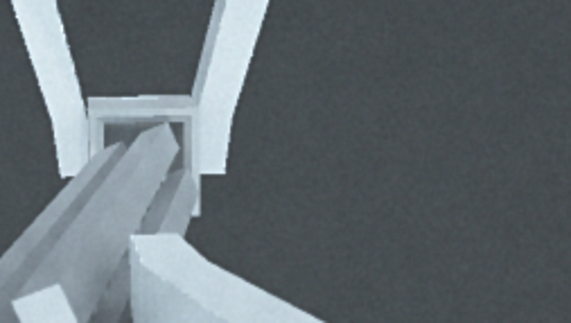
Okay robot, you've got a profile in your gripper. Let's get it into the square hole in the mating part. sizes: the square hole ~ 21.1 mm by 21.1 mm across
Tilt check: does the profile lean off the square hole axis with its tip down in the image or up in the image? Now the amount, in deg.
1° up

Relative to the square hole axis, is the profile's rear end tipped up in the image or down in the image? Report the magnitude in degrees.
1° down

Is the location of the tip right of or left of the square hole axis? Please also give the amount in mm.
1 mm right

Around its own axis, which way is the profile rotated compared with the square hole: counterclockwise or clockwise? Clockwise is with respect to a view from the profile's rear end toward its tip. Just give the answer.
counterclockwise

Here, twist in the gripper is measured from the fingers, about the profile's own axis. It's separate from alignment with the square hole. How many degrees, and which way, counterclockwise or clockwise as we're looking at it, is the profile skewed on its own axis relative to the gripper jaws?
24 degrees counterclockwise

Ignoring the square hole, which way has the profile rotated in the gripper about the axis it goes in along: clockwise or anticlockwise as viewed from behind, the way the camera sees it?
anticlockwise

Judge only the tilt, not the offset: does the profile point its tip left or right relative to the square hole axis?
right
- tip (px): x=147, y=171
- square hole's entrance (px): x=144, y=163
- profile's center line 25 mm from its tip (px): x=133, y=195
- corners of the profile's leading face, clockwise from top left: x=97, y=151, x=167, y=121, x=199, y=192, x=129, y=220
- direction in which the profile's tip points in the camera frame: [0.24, -0.20, 0.95]

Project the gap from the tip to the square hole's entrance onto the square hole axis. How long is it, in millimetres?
Can't tell exactly from nearly end-on: probably 0 to 13 mm. A side view would settle it.
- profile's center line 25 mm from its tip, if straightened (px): x=156, y=193
